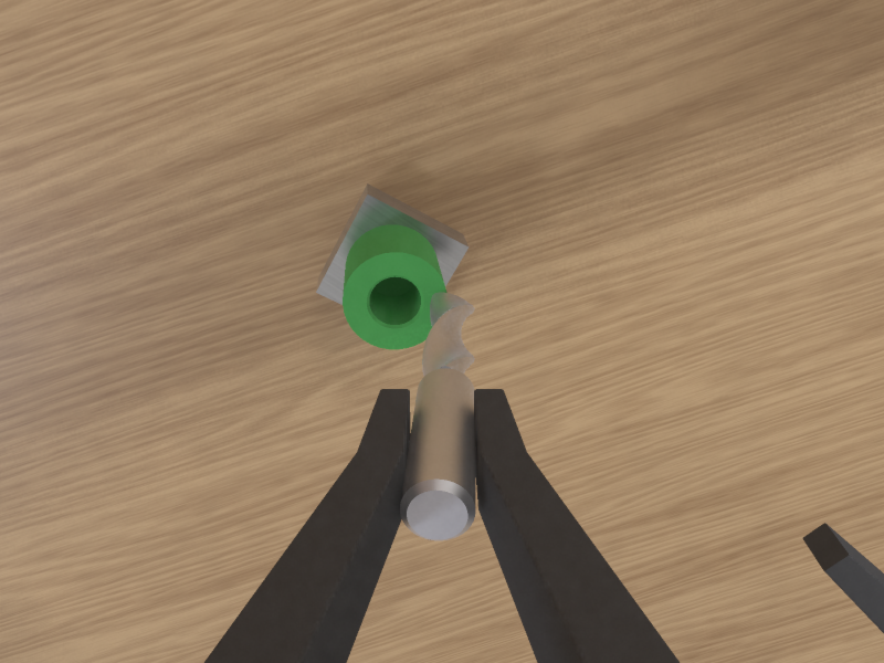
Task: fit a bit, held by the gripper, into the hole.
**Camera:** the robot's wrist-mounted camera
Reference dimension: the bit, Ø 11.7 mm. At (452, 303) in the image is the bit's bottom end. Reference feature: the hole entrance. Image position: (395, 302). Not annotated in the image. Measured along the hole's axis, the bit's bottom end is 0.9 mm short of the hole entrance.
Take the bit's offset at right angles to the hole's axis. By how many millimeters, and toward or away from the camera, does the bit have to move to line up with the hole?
3 mm toward the camera.
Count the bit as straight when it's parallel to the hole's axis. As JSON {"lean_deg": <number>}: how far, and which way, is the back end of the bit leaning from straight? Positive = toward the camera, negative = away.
{"lean_deg": 1.6}
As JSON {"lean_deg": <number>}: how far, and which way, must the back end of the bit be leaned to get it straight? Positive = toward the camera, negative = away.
{"lean_deg": -1.6}
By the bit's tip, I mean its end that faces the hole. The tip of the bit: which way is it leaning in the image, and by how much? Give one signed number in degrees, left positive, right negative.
-7.7°
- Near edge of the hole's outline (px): (390, 278)
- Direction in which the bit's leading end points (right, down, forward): [0.04, -0.41, 0.91]
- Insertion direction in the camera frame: [-0.10, -0.41, 0.91]
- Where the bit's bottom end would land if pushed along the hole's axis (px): (452, 302)
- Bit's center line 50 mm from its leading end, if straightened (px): (480, 397)
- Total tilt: 7.9°
